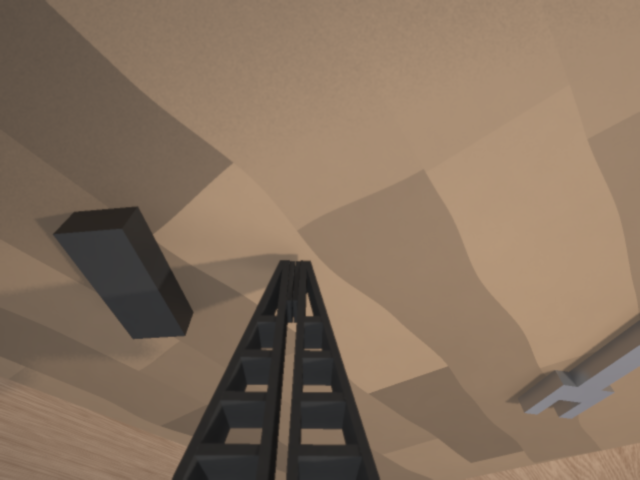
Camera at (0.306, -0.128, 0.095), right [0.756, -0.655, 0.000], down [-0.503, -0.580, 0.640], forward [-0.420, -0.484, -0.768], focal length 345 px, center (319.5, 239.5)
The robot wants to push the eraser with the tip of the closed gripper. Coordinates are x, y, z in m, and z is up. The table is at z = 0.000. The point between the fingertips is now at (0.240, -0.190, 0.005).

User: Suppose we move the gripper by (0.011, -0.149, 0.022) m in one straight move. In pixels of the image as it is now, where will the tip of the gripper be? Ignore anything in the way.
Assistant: (507, 448)

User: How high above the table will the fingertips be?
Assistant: 0.027 m

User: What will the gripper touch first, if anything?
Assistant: Nothing
